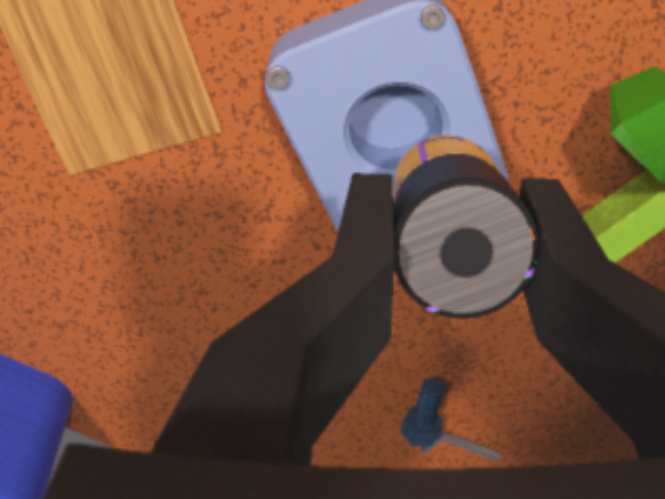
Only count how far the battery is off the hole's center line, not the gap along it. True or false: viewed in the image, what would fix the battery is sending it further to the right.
False
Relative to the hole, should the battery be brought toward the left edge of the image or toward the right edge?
It should be brought toward the left edge.
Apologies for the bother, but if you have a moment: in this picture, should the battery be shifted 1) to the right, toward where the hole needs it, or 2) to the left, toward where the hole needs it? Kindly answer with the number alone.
2
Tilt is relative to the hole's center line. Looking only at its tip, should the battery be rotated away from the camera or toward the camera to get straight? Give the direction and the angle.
Toward the camera, 19°
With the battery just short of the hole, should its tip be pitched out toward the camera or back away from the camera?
Out toward the camera
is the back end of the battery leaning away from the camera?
no
